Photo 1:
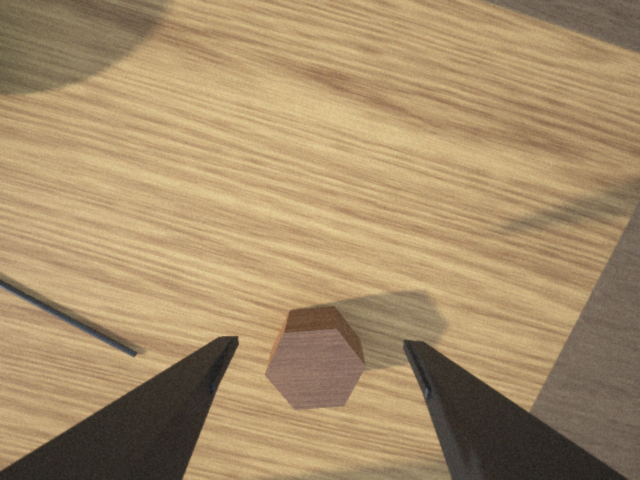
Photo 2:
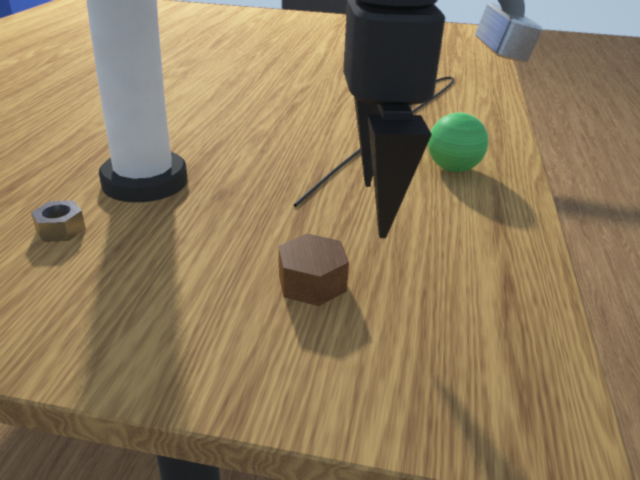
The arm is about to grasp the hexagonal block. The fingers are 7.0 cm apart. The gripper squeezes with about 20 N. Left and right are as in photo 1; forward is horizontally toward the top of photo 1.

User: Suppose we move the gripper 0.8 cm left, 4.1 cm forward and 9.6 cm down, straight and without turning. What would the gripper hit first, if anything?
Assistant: The table

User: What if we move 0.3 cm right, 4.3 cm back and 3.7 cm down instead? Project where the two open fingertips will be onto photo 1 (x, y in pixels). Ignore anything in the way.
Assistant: (265, 371) and (386, 374)

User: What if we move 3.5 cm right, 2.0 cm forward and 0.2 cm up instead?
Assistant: (320, 297) and (494, 301)

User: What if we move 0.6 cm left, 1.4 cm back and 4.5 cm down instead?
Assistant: (250, 319) and (372, 322)

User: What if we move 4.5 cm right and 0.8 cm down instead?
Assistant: (343, 331) and (500, 334)

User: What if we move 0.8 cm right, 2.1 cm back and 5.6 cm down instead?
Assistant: (277, 321) and (390, 324)

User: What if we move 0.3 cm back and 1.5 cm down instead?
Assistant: (248, 328) and (395, 332)

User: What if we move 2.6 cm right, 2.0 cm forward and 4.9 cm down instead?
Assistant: (305, 261) and (429, 263)

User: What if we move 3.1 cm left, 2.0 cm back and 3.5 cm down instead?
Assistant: (201, 338) and (328, 340)
